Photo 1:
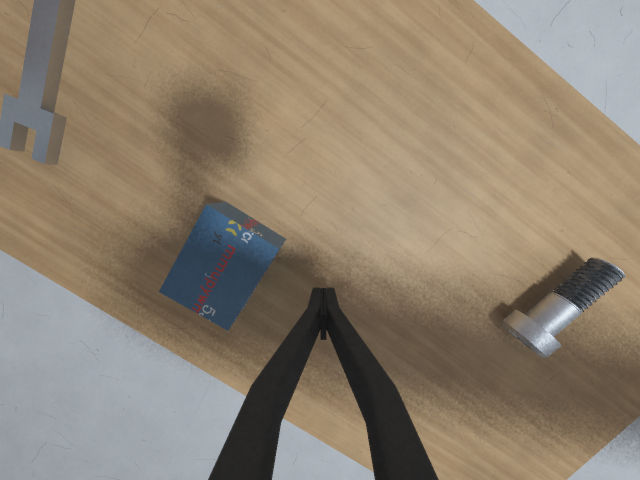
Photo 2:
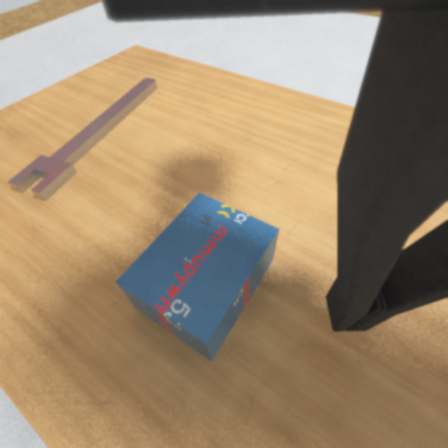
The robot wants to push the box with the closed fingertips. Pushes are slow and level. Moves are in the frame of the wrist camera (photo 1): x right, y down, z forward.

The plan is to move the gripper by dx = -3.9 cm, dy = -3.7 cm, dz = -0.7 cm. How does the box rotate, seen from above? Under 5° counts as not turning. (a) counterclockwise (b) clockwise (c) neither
a
